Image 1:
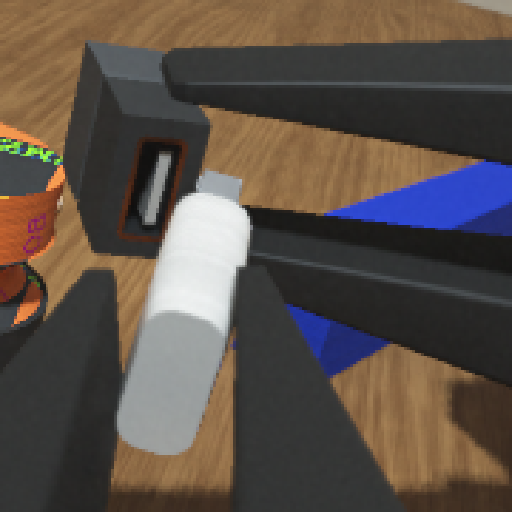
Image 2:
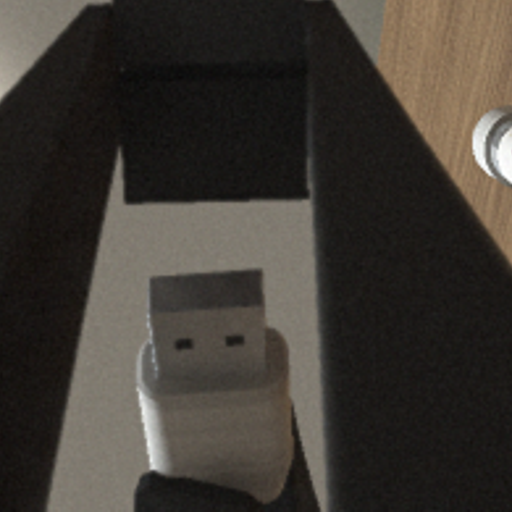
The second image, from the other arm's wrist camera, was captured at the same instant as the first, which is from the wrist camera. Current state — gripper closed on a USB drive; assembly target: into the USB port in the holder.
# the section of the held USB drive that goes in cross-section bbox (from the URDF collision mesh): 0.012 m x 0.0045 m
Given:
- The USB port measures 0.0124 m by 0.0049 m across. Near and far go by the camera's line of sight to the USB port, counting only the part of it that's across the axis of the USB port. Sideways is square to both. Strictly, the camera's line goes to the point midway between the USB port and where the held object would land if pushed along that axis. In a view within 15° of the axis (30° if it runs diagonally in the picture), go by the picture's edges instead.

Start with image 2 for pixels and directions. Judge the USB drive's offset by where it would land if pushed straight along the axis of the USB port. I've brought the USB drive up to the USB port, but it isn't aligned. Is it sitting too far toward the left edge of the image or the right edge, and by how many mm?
The left edge, 1.9 mm
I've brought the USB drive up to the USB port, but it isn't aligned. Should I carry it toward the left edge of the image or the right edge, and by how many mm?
The right edge, 1.9 mm
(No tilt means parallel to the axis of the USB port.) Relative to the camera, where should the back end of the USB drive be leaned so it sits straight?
Toward the camera
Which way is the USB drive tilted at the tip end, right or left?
Left
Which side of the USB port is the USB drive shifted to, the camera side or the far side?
The camera side, 4.0 mm.
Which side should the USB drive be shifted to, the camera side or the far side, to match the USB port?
The far side, 4.0 mm.
